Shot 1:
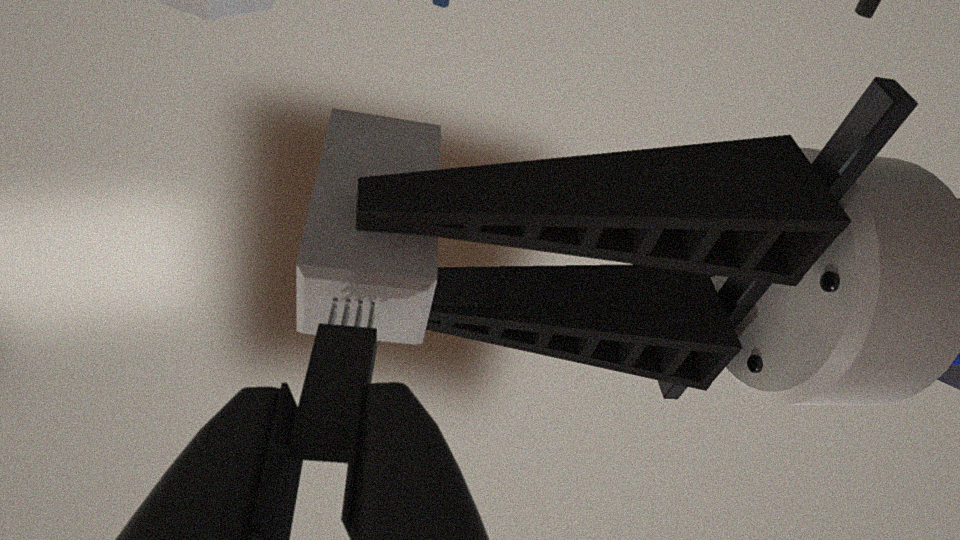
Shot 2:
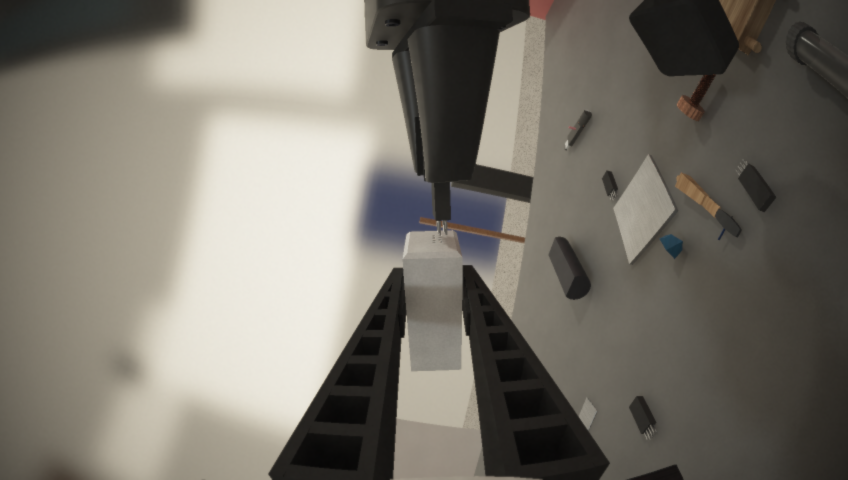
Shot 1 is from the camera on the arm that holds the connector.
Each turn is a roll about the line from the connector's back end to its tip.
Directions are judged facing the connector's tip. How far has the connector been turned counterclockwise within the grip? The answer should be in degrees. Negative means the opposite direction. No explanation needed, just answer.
7.4
